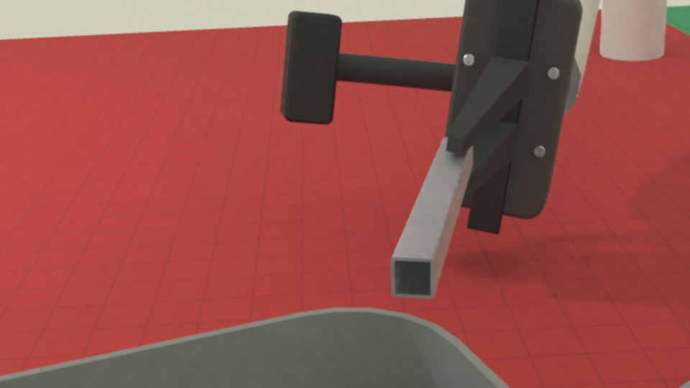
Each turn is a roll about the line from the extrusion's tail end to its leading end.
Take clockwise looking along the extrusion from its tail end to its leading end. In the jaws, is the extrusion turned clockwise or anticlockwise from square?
clockwise

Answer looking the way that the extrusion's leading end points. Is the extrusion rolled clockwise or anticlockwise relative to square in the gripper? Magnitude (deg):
clockwise, 8°
